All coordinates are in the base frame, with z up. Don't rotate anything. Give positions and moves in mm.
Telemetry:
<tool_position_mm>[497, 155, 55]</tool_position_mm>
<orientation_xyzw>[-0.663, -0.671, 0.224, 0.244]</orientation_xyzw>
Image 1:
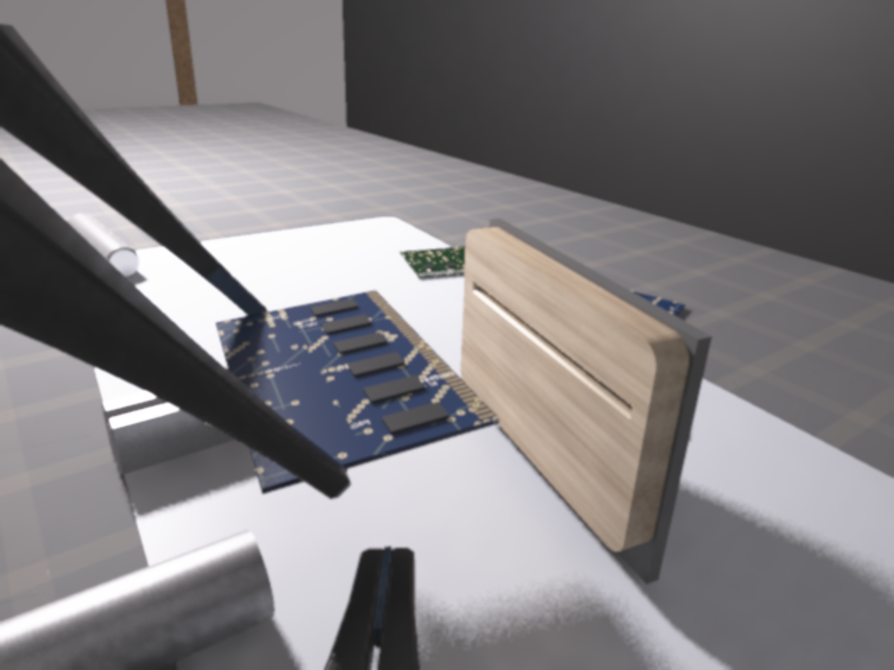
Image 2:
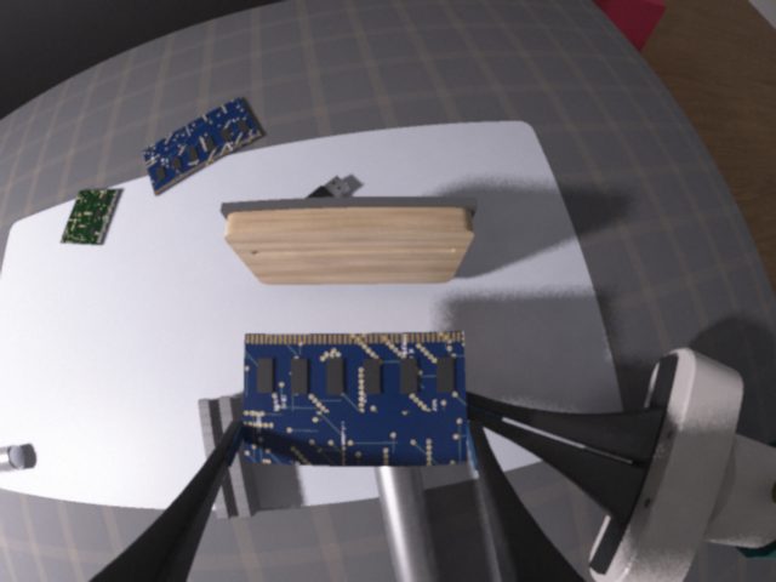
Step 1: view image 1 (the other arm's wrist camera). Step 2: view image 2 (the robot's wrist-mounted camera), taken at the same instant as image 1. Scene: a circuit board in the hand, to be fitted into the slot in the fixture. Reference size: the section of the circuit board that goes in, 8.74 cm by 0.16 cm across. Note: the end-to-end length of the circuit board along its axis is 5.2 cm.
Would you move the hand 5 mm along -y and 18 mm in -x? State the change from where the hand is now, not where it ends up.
[-18, -5, 0]
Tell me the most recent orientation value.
[-0.663, -0.671, 0.224, 0.244]
